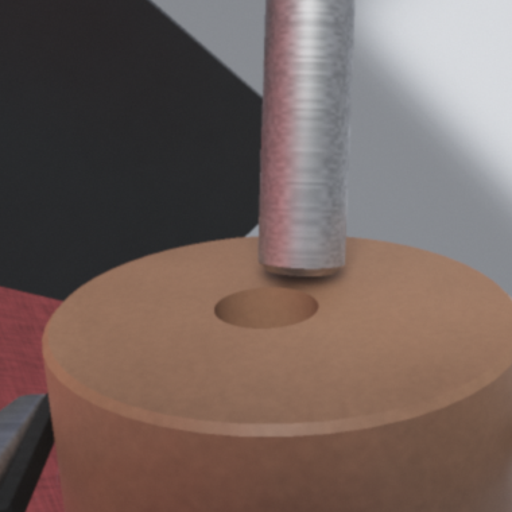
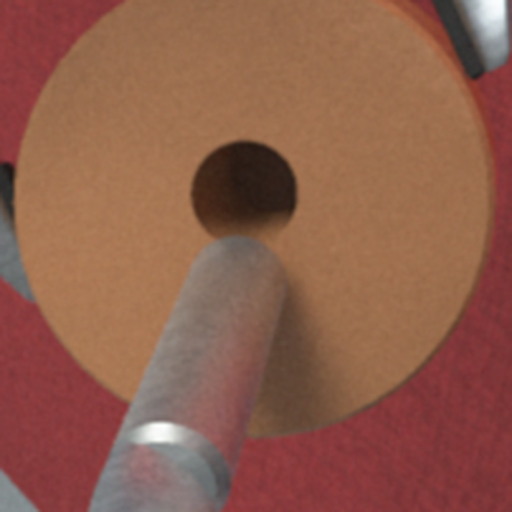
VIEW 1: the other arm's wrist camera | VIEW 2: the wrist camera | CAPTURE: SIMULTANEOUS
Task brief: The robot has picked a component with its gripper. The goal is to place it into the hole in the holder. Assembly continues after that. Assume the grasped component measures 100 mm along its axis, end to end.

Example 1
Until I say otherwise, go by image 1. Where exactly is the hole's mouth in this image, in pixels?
[266, 306]
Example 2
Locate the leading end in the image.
[300, 270]
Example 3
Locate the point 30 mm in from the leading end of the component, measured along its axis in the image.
[309, 32]
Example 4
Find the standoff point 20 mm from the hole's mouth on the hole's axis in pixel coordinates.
[258, 137]
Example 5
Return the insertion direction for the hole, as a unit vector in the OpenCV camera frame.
[0.05, 0.96, 0.26]
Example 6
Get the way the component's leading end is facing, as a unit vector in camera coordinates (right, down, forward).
[-0.03, 1.00, 0.07]
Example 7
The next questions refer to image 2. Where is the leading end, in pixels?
[239, 277]
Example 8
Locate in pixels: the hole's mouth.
[243, 194]
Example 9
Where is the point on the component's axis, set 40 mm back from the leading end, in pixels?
[175, 455]
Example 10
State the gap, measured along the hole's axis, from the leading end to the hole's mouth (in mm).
1.3 mm
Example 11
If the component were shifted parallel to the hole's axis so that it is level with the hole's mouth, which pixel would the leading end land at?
[241, 274]
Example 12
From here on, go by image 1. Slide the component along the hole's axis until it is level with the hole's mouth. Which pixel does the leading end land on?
[301, 280]
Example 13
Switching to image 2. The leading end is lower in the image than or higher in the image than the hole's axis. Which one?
Lower
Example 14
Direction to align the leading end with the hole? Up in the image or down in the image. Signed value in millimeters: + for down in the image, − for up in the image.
-9.4
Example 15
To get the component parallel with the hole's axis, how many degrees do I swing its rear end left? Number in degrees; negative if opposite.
2
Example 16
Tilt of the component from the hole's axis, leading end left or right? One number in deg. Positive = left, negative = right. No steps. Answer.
2
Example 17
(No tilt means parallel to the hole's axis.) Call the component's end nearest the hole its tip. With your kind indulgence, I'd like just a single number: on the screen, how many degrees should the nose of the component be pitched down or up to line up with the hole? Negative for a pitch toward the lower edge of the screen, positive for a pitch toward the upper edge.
-12°
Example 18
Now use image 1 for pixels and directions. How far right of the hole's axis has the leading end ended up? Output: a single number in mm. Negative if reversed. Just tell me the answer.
4.4
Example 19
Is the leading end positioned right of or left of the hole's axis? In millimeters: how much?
Right, 4.4 mm
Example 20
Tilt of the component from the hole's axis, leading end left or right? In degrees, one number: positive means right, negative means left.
-4
